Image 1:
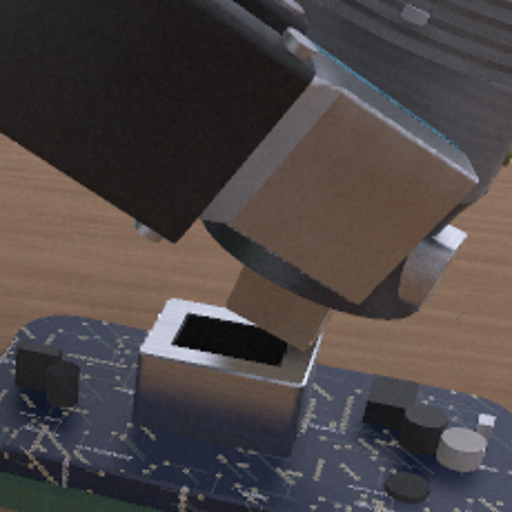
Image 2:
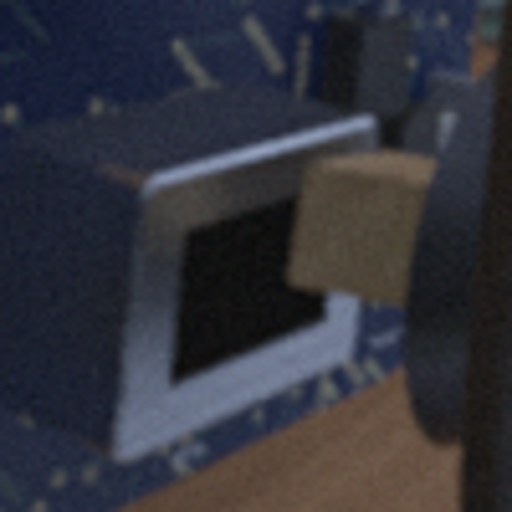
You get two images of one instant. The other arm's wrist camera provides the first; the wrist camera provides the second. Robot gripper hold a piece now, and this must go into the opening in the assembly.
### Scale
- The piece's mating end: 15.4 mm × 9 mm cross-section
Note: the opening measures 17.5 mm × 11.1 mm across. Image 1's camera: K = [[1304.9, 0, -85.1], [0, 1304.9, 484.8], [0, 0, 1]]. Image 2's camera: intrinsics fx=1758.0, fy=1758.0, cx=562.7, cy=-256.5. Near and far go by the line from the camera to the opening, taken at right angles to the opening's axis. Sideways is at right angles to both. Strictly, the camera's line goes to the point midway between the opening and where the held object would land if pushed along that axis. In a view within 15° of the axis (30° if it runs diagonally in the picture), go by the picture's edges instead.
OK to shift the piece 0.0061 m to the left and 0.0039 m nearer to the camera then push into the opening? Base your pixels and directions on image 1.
No. Swing the piece's rear end 15 degrees to the left, pivoting on its tip. Turn it 11 degrees anticlockwise, as seen from its rear end. Then make that move, and slide it straight in.
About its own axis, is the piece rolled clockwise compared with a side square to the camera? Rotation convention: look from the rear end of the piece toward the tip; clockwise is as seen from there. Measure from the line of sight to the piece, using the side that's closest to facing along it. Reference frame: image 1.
yes
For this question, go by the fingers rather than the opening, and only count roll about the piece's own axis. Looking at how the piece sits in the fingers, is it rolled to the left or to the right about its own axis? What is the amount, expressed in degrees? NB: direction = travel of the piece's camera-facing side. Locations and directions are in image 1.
left, 26 degrees
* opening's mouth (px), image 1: (232, 338)
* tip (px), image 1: (273, 320)
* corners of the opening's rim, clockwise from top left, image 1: (189, 314), (291, 333), (278, 365), (173, 344)
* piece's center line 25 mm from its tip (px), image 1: (340, 190)
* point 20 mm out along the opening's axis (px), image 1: (250, 229)
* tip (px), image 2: (334, 213)
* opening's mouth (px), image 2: (259, 279)
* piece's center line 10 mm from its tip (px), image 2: (453, 235)
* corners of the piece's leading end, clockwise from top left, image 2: (306, 164), (376, 153), (360, 257), (288, 280)
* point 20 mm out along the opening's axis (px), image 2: (472, 359)
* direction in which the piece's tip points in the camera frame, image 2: [-0.96, -0.10, 0.28]
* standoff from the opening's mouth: 0.0023 m
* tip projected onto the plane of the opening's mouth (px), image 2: (312, 205)
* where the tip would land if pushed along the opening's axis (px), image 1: (271, 332)
